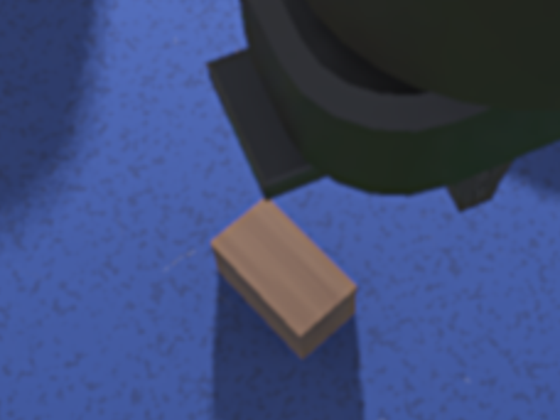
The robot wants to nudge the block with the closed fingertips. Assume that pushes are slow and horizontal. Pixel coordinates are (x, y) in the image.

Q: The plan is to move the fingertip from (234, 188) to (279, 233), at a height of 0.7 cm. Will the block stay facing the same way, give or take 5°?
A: No.
